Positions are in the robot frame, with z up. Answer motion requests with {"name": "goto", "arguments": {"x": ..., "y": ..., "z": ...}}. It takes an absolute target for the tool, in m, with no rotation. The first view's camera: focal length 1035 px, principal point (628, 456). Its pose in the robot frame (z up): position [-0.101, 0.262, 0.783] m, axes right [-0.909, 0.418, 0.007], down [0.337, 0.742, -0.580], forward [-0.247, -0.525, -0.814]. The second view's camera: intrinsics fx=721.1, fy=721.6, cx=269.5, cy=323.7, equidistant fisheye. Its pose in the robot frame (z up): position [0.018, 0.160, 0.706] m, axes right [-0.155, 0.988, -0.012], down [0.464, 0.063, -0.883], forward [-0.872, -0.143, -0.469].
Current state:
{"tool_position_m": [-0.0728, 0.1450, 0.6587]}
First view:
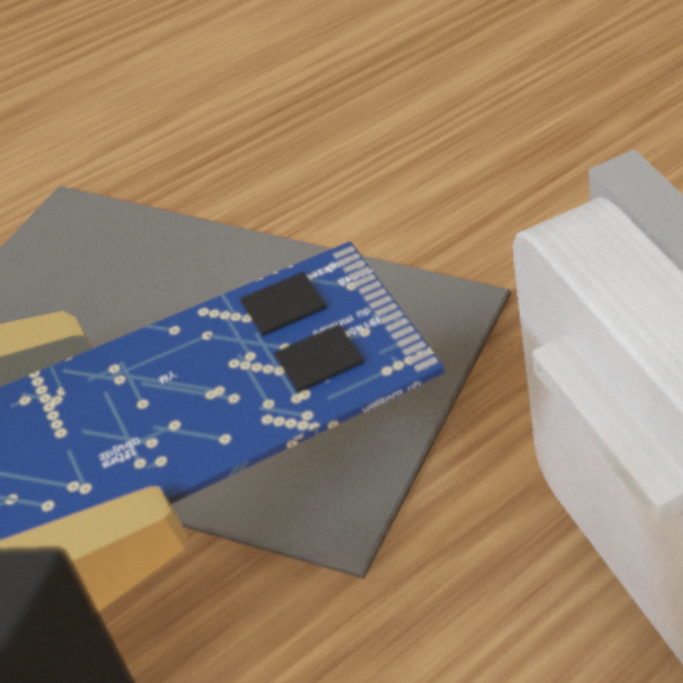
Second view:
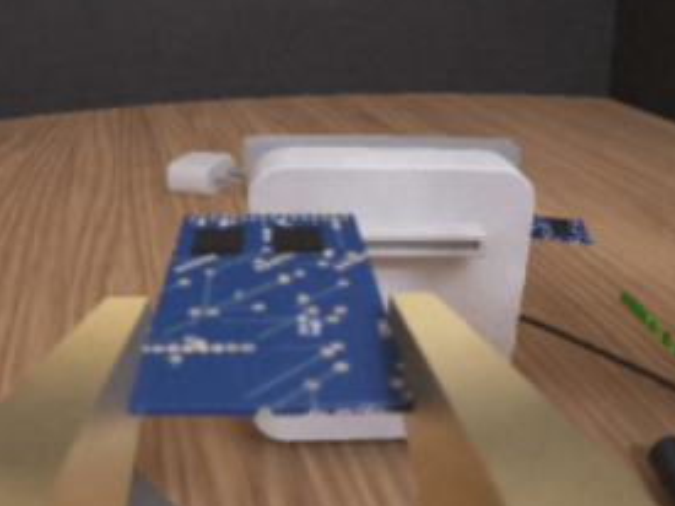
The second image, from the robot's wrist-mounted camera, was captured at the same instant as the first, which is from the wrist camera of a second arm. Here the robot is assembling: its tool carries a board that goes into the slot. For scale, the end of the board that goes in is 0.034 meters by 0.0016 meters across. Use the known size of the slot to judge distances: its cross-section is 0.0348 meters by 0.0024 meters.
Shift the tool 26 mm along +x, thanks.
{"name": "goto", "arguments": {"x": -0.0468, "y": 0.1450, "z": 0.6587}}
